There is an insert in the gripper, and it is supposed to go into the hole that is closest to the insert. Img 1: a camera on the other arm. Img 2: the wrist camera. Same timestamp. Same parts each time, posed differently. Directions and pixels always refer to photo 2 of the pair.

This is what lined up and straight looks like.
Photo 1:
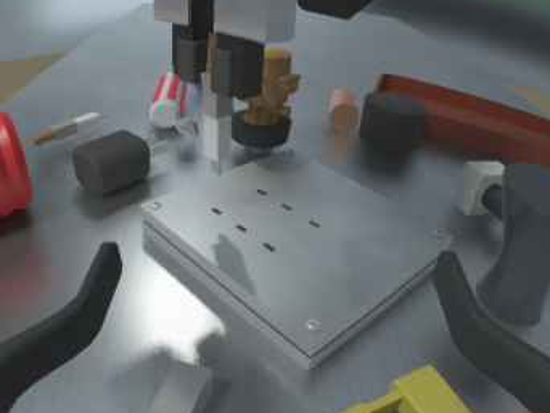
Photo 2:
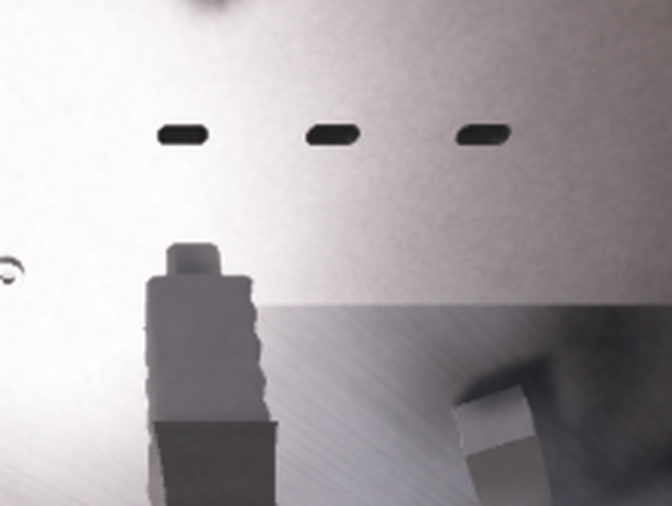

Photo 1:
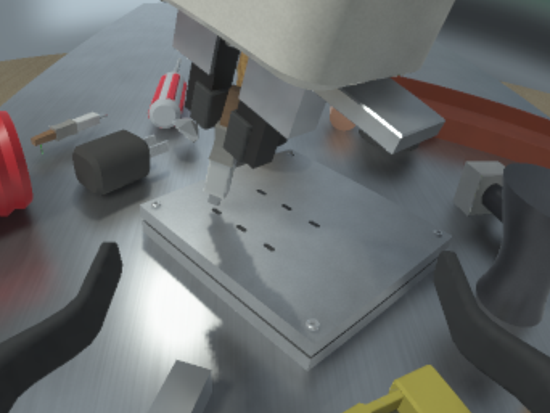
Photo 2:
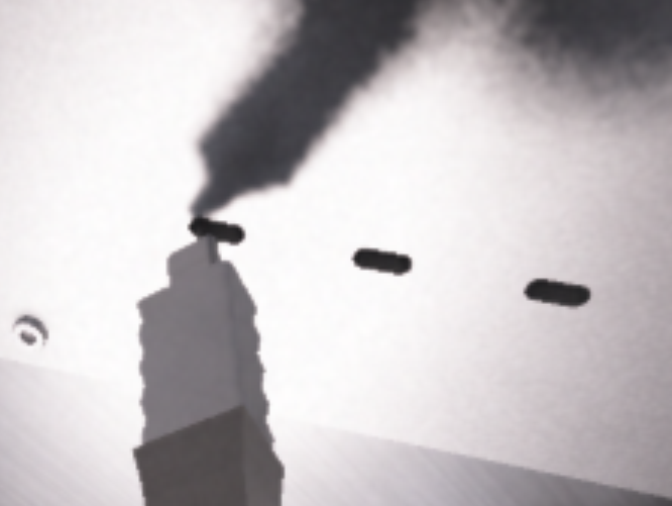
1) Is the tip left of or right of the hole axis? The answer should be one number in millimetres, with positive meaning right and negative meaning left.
-1.7
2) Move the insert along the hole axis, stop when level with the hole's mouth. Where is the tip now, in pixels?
(199, 229)
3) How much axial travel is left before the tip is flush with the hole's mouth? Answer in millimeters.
3.5 mm

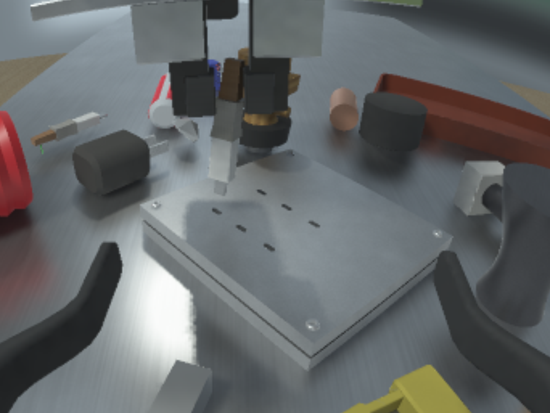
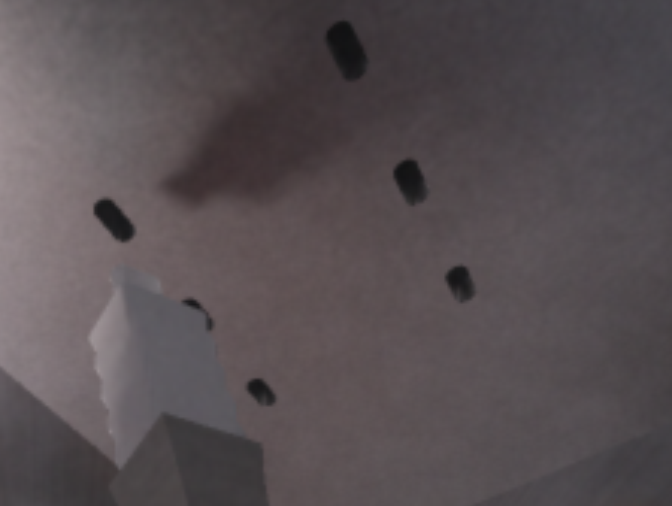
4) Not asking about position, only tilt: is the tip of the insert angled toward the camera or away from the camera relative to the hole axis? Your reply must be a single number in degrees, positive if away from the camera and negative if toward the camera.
2
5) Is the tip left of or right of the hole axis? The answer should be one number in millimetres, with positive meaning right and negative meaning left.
1.4
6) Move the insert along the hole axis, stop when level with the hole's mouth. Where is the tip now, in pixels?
(127, 223)
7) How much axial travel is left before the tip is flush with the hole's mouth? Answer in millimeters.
9.1 mm
